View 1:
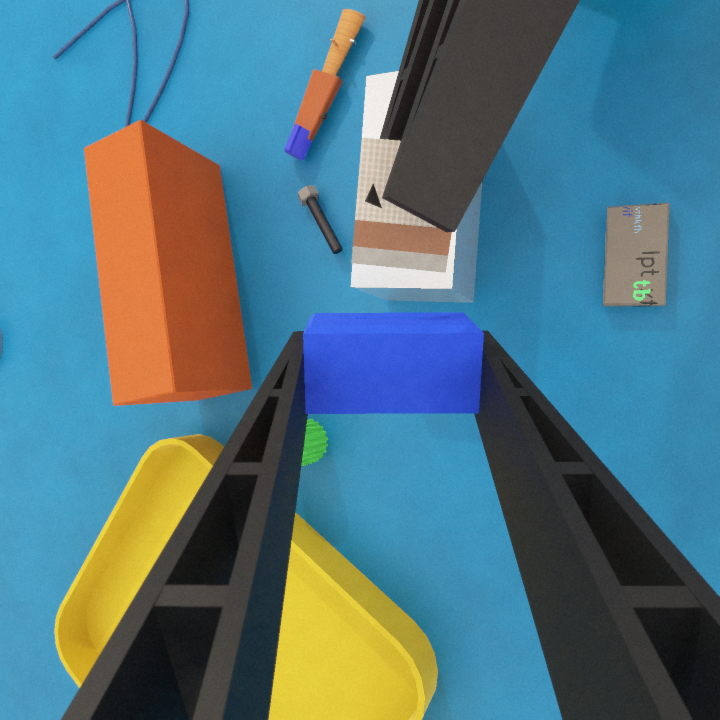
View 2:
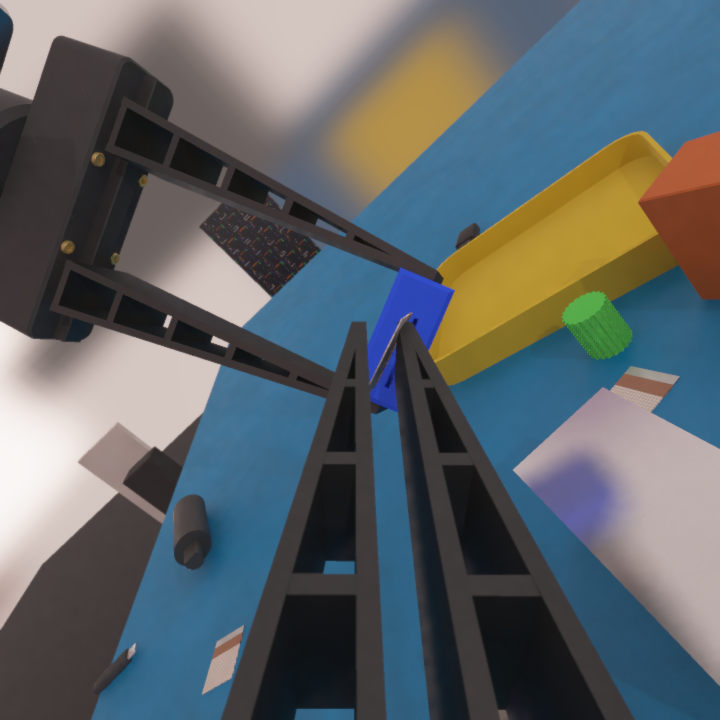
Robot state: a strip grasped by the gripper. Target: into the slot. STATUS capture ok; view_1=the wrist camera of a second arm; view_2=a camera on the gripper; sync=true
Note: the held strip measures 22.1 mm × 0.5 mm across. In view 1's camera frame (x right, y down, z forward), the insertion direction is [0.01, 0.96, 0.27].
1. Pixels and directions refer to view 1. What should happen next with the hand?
Swing the strip's tail end 6° left and 6° away from the camera, pivoting on its leading end. Turn it 3° counterclockwise, as seen from its tail end. Shift the strip 1.5 mm right and 3.4 mm away from the camera. Then push it straight in.
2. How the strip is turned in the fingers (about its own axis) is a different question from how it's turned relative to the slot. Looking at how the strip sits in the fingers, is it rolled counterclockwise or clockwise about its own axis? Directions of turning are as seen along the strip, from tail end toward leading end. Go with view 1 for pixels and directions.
clockwise
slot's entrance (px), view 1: [403, 317]
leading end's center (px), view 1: [398, 267]
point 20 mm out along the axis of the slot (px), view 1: [405, 234]
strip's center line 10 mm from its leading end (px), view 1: [403, 224]
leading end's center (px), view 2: [394, 347]
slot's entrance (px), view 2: [401, 353]
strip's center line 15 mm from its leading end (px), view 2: [387, 355]
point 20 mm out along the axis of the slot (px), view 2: [403, 360]
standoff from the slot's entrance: 12.5 mm
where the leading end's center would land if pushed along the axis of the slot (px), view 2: [393, 344]
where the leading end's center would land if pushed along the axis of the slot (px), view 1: [397, 320]
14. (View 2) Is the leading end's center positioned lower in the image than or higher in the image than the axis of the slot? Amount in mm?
2.9 mm higher
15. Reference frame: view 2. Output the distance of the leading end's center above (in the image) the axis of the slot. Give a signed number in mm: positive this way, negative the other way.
2.9
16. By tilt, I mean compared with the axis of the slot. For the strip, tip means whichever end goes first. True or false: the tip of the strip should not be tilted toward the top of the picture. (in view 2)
True
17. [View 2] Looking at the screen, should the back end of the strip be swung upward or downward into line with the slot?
upward
